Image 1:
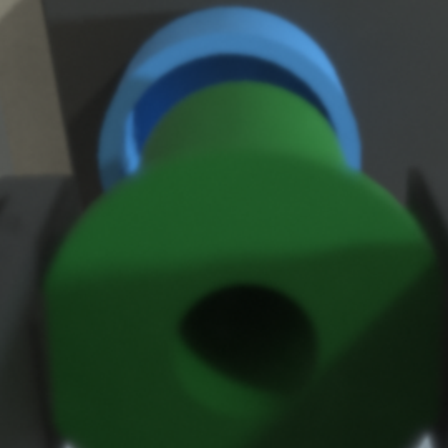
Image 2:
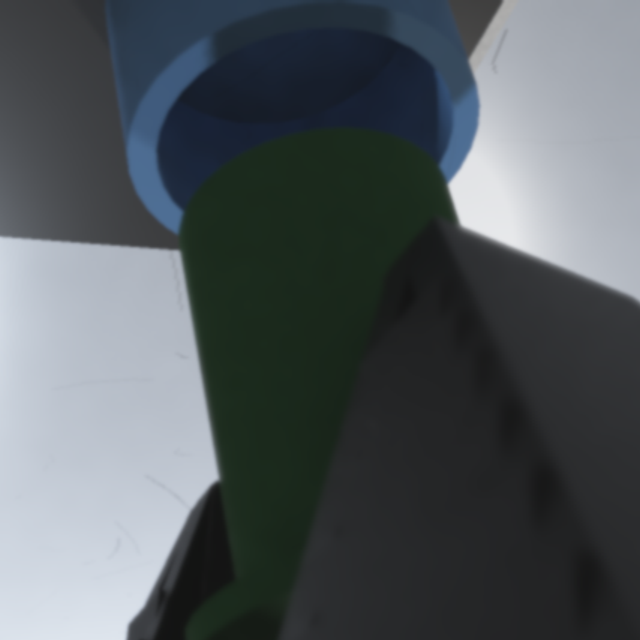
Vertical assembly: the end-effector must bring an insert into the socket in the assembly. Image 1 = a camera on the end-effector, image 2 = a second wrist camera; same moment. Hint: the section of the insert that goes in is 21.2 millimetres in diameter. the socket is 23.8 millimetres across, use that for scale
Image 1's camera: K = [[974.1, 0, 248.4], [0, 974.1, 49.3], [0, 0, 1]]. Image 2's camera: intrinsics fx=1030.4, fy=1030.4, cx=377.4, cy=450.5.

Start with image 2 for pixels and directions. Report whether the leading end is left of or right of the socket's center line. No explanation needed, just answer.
left

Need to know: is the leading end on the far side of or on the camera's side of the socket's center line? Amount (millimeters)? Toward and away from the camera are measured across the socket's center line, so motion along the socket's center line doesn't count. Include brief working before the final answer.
Image 2: leading end at (316, 226), socket at (308, 149)
Image 1: leading end at (242, 183), socket at (229, 160)
Let g be the gap along the axis, d the offset away from image 2's camera, and s the offset to the right in image 2
s ≈ -0.8 mm
In image 2 it looks 5.7 mm out along the axis: 0.75 g + 0.66 d = 5.7
In image 1 it looks 2.3 mm out along the axis: 0.33 g - 0.58 d - 0.75 s = 2.3
Solving: g = 6.8 mm, d = 0.9 mm
=> 0.9 mm to the far side

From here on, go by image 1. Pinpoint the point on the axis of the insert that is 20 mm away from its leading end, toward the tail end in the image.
(244, 270)

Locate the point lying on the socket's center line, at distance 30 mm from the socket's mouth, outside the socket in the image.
(227, 288)

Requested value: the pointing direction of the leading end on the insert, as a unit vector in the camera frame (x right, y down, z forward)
[-0.01, -0.22, 0.98]

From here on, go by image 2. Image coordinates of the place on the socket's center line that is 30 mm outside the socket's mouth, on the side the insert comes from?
(392, 489)

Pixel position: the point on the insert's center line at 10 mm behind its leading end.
(342, 335)

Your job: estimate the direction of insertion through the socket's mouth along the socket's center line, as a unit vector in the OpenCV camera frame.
[-0.22, -0.88, 0.42]

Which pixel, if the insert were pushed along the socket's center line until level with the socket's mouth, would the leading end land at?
(300, 159)

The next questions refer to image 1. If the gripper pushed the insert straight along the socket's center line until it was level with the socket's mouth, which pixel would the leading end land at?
(241, 161)
